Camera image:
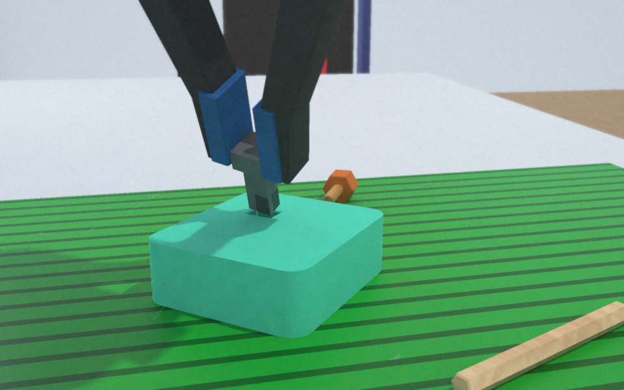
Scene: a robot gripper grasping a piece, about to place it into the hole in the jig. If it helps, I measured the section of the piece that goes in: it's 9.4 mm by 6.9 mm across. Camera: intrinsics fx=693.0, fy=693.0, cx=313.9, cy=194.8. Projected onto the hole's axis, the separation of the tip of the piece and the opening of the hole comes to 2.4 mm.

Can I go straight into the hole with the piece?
Not yet. Swing the piece's upper end 5° right and 27° away from the camera, pivoting on its tip. Then slide it straight in.

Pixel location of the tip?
[264, 206]

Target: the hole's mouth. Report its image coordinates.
[263, 212]

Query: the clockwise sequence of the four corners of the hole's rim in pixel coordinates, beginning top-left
[245, 213], [257, 207], [281, 211], [270, 217]

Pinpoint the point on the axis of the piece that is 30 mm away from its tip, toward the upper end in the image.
[255, 144]

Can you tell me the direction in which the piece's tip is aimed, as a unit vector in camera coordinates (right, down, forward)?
[0.05, 0.72, 0.69]

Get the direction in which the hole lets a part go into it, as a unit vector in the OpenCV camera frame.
[0.00, 0.96, 0.29]

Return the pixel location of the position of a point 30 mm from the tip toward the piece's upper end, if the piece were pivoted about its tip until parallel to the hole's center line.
[263, 127]

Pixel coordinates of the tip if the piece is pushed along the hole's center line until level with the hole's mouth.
[264, 212]

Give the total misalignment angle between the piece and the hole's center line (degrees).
27°
